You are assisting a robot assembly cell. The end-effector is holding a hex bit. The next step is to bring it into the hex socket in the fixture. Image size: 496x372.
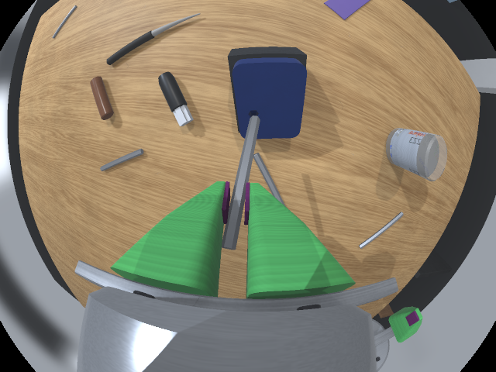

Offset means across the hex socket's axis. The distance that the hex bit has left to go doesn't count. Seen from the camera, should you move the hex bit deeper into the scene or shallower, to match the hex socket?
Deeper

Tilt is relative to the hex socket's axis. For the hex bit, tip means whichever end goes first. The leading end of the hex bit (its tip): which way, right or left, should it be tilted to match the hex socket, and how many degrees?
Left, 10°

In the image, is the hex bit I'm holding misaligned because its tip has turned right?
Yes

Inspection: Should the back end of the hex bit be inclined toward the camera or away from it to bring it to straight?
The back end should be inclined 10° toward the camera.

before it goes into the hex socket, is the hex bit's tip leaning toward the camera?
yes

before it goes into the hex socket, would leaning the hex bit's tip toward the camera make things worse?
yes
